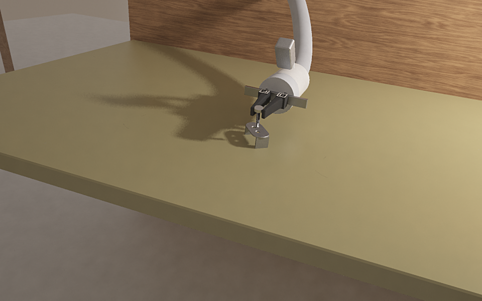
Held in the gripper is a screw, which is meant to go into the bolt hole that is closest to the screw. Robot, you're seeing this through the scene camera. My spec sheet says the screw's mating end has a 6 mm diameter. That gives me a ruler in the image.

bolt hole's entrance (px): (257, 131)
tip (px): (257, 126)
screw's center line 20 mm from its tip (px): (258, 116)
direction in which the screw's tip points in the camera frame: [-0.03, 0.77, 0.64]
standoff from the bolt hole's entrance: 9.6 mm
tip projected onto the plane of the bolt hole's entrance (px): (256, 131)
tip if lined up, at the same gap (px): (258, 126)
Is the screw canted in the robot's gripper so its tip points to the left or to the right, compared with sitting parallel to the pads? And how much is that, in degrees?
left, 2°
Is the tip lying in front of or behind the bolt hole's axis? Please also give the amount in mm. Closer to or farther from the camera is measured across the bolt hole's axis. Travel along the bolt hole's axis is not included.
Hard to tell from this view: probably between 6.0 mm in front and 10.0 mm behind. A closer look or another angle would help.
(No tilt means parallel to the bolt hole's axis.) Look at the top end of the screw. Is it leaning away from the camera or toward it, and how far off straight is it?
Toward the camera, 11 degrees
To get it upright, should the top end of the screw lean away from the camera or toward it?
away
